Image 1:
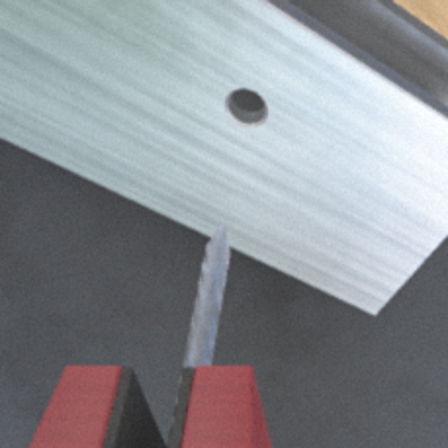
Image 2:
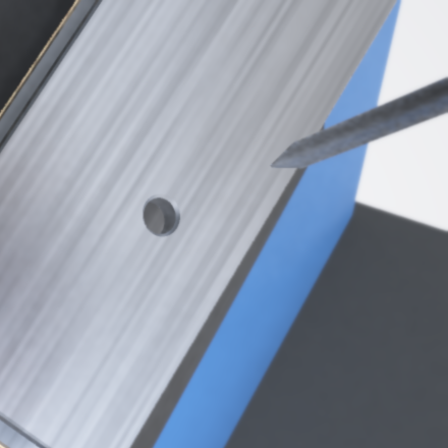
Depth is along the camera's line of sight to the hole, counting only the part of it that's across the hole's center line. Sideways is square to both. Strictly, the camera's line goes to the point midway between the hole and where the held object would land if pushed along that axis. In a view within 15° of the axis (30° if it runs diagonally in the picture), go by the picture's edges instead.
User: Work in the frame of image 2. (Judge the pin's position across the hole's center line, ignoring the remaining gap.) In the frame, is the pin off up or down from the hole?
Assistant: up

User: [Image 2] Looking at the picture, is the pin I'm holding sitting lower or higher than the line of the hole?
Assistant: higher

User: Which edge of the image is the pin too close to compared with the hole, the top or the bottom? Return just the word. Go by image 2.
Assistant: top
